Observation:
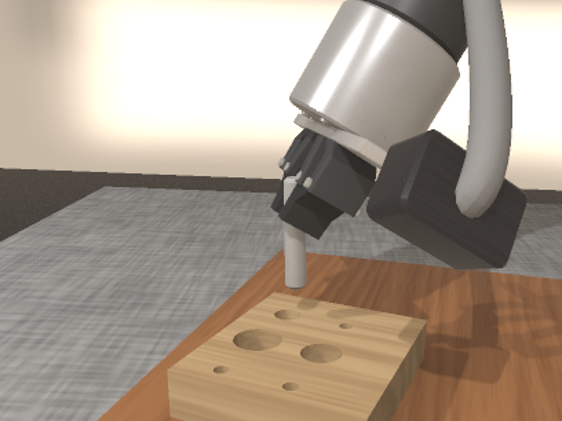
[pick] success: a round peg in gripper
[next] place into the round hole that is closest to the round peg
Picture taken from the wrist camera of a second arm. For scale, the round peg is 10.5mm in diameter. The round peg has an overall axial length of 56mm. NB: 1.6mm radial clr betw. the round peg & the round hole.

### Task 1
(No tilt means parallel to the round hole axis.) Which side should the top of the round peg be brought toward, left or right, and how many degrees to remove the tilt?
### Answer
Right, 2°
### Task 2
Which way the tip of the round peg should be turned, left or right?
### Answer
It should be turned to the left.
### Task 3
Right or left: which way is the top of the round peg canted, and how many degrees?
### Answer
Left, 2 degrees
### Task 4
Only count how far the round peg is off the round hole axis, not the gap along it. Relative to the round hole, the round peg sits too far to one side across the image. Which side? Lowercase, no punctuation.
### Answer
right
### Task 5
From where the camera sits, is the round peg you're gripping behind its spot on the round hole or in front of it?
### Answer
In front
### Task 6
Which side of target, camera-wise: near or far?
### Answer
Near.
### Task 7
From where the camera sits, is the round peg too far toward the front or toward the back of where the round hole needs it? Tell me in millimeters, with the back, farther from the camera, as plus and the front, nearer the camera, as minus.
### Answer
-6.0 mm
